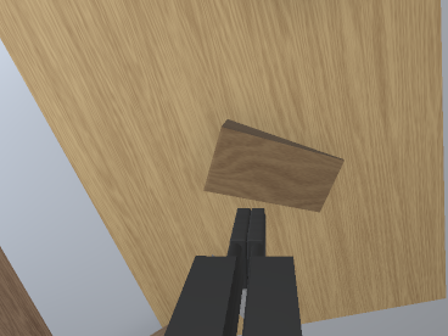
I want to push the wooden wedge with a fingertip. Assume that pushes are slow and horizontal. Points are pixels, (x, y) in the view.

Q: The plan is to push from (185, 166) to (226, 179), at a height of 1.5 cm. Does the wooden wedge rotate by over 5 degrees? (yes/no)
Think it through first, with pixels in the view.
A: In the view, it goes mostly right.
The center of mass is at (260, 166).
The push's line passes below the center of mass.
Pushing right, below the center of mass, turns it counterclockwise.
Answer: yes
